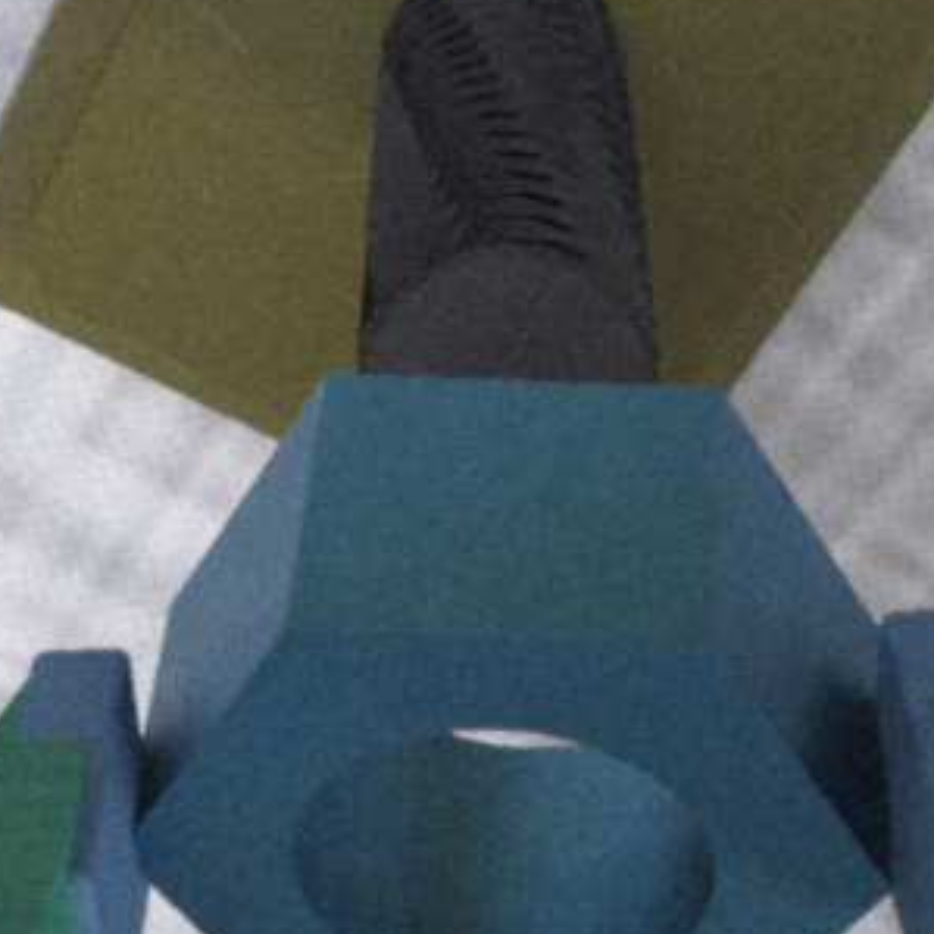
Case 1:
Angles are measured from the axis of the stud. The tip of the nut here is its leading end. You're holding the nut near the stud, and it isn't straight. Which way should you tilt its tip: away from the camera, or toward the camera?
away
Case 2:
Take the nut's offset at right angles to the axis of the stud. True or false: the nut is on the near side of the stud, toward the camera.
True
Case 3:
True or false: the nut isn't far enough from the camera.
True
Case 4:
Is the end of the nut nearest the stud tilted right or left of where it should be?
right
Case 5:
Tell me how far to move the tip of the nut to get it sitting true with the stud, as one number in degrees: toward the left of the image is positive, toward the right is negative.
4°
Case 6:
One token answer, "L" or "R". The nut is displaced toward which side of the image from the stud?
R
